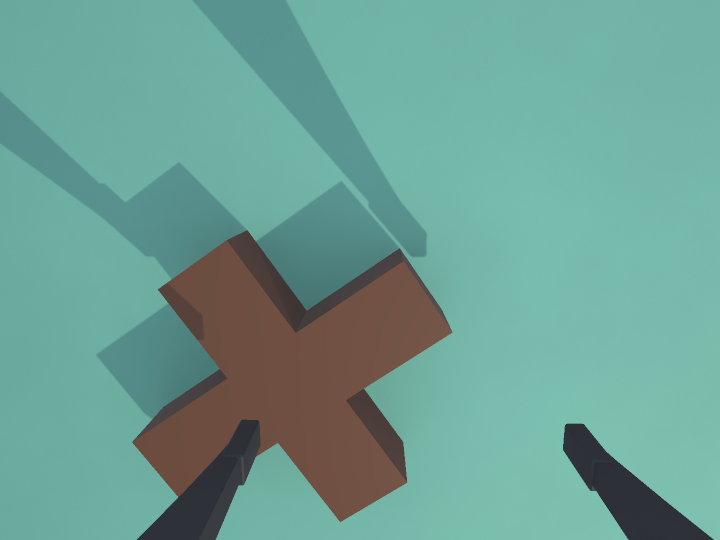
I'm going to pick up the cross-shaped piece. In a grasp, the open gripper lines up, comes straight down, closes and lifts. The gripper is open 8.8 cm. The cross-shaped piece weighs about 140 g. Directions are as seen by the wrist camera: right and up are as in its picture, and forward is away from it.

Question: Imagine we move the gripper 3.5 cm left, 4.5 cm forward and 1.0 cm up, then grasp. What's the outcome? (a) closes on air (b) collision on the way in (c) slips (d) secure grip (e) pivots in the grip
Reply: d

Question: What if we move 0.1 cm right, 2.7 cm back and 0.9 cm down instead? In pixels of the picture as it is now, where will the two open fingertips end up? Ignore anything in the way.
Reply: [242, 507] and [613, 514]

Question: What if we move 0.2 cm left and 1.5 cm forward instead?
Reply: [262, 417] and [536, 421]

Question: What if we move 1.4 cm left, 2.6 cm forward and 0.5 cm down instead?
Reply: [234, 422] and [490, 425]

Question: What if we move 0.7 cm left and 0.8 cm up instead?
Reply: [235, 407] and [538, 410]

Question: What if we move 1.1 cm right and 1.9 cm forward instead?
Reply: [303, 414] and [571, 417]
